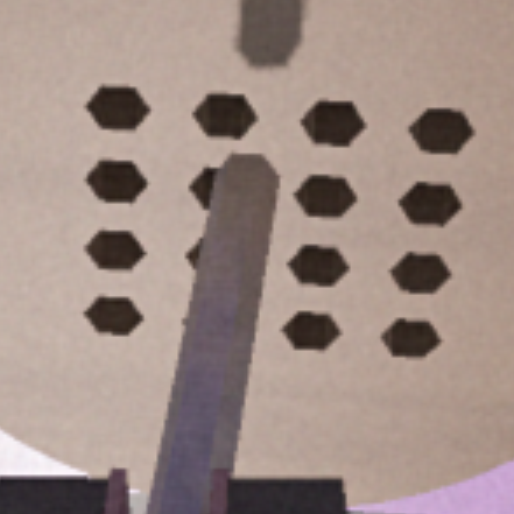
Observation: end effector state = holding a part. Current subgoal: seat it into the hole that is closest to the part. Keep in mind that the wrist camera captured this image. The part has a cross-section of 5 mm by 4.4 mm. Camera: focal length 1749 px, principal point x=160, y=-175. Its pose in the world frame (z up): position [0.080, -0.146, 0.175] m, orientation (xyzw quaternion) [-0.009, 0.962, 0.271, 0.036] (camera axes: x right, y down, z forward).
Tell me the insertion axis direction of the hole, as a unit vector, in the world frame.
[0.00, 0.00, -1.00]

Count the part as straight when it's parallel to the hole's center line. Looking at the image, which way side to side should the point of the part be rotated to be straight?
Left

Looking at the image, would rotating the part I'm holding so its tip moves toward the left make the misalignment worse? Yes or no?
No

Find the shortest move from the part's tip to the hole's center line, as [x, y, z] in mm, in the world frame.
[2.1, 0.1, 0.0]

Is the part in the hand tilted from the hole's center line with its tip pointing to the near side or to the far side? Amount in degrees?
0 degrees

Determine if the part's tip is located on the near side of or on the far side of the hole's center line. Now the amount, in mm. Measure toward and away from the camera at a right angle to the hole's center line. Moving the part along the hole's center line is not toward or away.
0.1 mm to the near side

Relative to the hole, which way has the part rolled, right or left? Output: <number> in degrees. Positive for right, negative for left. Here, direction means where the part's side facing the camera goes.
-6

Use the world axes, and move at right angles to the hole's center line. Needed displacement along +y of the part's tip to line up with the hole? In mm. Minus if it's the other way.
0.1

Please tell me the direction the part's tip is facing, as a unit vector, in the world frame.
[-0.09, 0.00, -1.00]

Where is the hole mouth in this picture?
x=225, y=116

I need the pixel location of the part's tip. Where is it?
x=248, y=172

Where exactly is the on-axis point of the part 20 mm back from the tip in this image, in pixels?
x=211, y=374

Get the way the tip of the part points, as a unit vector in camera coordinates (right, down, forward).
[0.17, -0.51, 0.84]

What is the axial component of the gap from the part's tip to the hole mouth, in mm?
6.5

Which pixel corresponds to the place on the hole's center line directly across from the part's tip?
x=221, y=171

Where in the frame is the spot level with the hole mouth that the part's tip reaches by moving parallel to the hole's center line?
x=251, y=116

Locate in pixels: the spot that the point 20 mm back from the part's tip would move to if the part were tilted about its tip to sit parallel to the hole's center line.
x=239, y=377

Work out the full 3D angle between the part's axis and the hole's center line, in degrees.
5
